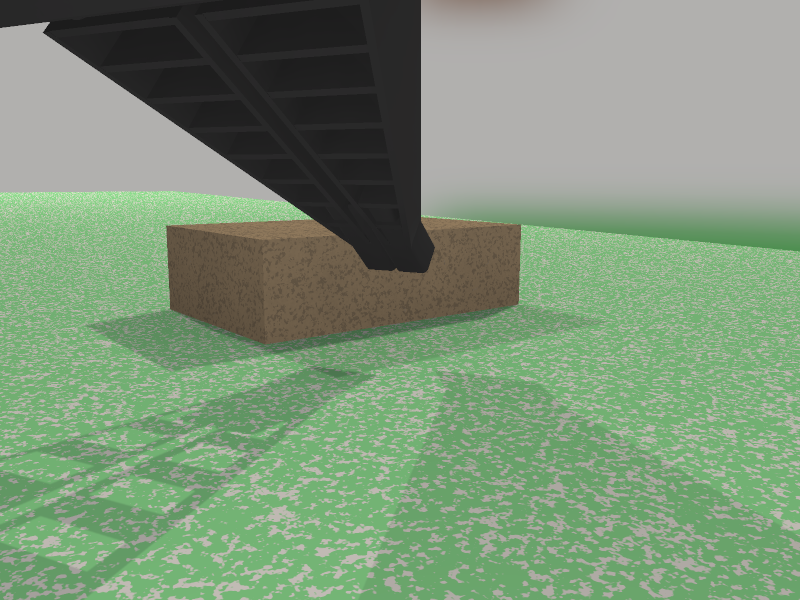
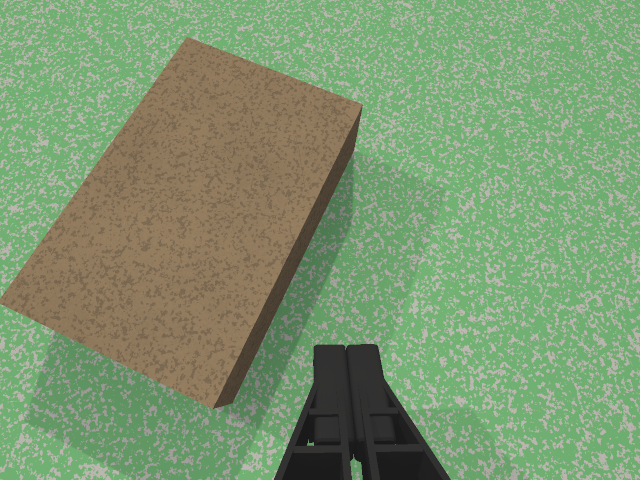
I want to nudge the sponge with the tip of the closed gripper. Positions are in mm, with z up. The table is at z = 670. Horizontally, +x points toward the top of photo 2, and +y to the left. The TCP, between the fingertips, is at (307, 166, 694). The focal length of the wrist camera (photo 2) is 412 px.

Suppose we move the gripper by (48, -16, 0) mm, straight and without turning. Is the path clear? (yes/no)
yes

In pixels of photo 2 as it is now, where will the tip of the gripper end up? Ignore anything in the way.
(394, 198)

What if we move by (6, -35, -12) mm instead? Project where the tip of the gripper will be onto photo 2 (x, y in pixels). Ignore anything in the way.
(452, 337)

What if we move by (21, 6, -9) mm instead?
(322, 287)

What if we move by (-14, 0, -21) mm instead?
(340, 405)

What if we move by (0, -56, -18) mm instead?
(513, 358)

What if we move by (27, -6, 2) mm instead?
(364, 258)
